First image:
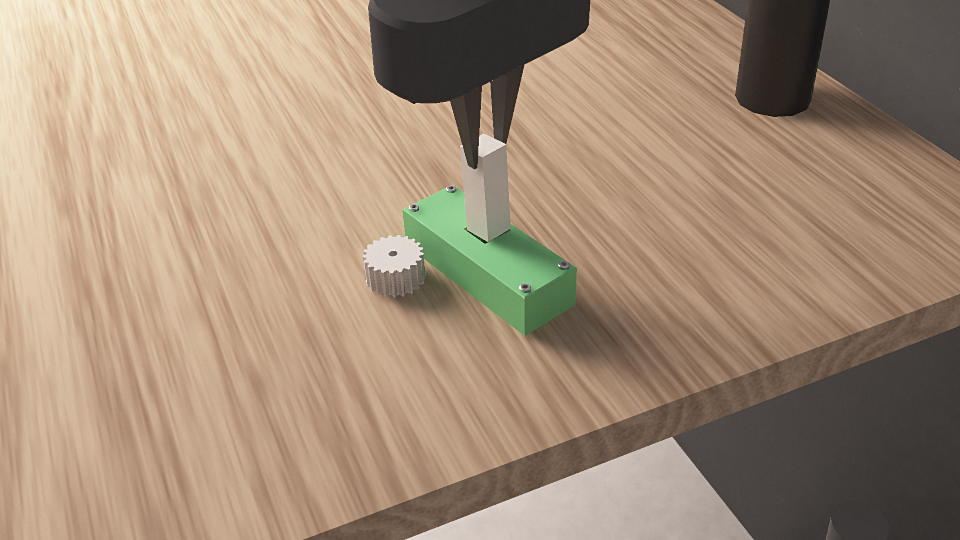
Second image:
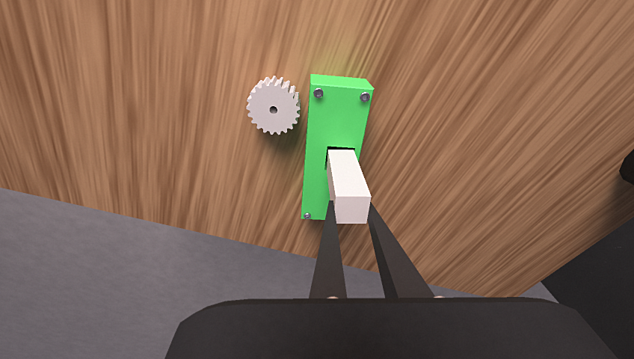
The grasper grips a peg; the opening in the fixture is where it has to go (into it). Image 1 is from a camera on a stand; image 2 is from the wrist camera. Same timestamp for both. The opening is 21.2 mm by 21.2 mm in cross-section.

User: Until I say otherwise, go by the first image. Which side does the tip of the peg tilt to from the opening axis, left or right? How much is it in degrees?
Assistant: 2° right

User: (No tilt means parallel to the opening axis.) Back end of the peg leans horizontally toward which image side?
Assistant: Left

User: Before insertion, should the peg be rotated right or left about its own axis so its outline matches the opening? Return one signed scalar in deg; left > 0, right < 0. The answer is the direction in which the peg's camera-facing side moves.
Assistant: +3

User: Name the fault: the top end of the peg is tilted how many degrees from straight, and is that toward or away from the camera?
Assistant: 2 degrees away from the camera

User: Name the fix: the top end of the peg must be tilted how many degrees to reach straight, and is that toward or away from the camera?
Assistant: 2 degrees toward the camera

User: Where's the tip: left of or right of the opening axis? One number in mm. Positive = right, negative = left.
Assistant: +1.1

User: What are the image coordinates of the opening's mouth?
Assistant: (487, 229)

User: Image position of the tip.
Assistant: (488, 229)

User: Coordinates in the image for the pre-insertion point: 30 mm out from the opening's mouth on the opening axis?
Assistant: (485, 190)

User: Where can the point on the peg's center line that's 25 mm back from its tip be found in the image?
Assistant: (486, 196)

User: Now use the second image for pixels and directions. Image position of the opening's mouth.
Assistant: (339, 159)

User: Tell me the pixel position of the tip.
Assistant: (339, 161)

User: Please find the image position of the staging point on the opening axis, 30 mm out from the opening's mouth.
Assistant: (343, 181)

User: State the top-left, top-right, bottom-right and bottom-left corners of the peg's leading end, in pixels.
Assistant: (328, 149), (353, 149), (350, 172), (326, 171)

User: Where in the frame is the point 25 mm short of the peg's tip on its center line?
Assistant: (343, 177)

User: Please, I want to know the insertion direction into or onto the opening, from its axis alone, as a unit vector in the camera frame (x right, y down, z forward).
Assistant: [-0.03, -0.56, 0.83]

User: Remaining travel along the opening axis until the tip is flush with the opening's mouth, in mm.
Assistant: 0.6 mm

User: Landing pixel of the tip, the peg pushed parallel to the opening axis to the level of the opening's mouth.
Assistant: (339, 160)

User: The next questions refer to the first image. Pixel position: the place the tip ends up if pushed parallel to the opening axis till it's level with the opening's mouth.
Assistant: (488, 229)

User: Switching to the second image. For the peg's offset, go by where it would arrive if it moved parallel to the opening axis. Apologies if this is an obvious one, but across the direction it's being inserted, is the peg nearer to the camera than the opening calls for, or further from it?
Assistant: further
